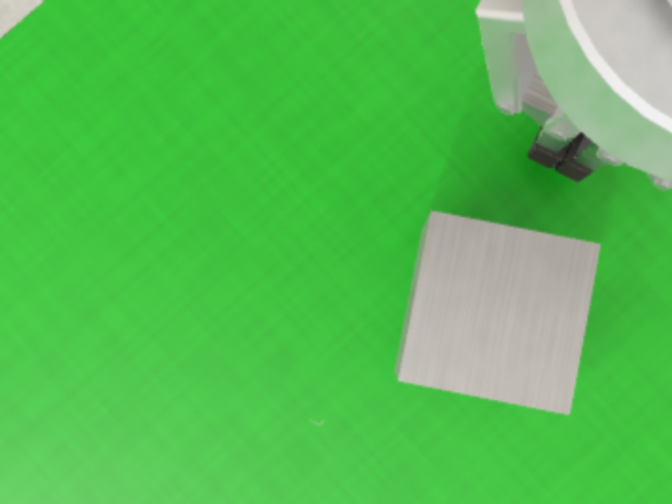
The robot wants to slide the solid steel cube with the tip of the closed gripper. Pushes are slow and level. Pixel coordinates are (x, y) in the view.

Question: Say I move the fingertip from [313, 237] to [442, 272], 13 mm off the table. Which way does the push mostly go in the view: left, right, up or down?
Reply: right

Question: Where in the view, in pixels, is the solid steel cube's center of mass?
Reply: [488, 312]

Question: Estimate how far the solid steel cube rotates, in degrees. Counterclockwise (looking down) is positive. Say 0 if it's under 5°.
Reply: -15
